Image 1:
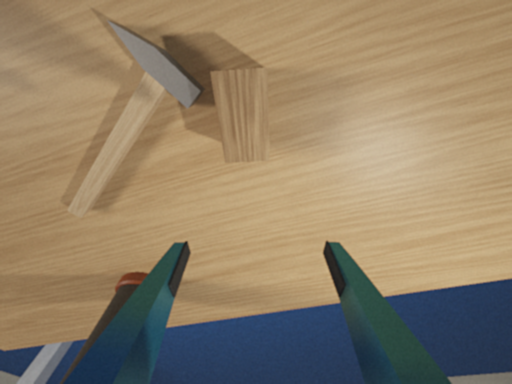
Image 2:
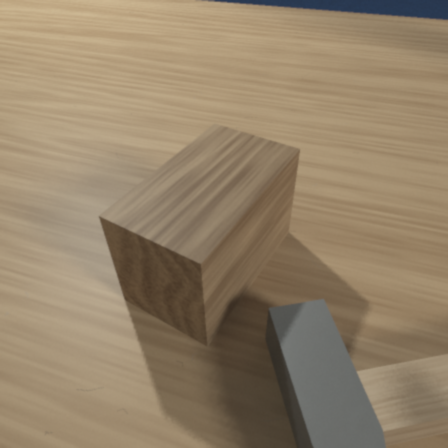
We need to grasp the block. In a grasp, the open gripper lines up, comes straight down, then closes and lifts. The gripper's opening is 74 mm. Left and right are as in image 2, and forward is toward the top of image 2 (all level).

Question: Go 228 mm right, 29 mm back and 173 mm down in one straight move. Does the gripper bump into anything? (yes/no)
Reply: yes
